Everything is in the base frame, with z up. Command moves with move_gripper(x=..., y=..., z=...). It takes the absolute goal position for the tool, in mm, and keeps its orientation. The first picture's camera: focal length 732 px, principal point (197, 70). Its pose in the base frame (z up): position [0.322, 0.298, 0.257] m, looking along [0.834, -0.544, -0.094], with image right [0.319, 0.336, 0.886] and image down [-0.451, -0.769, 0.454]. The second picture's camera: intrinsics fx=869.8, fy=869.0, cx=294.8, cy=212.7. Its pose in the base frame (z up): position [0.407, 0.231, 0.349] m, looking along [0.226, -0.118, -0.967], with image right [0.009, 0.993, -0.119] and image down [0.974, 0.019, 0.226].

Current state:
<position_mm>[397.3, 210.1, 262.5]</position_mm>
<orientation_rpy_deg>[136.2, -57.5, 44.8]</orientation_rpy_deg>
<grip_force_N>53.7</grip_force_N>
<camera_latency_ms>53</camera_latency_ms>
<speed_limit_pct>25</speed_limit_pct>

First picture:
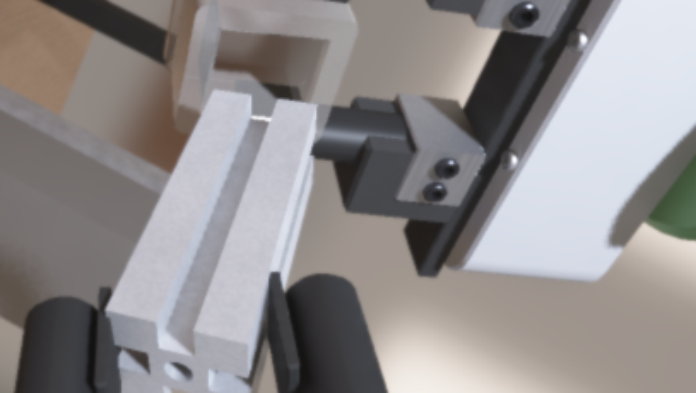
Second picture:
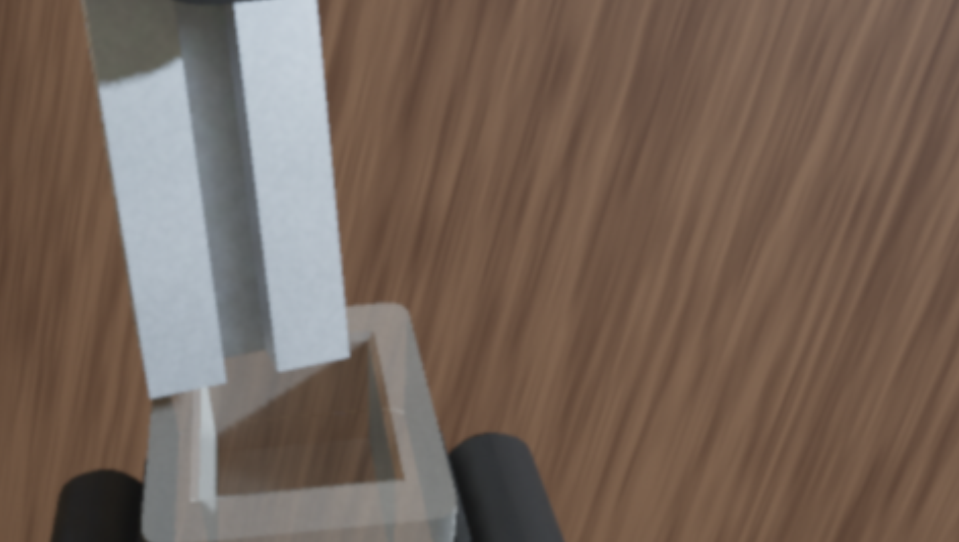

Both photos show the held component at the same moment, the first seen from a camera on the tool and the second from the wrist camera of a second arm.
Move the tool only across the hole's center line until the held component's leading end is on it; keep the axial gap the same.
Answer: move_gripper(x=397.0, y=215.6, z=261.8)
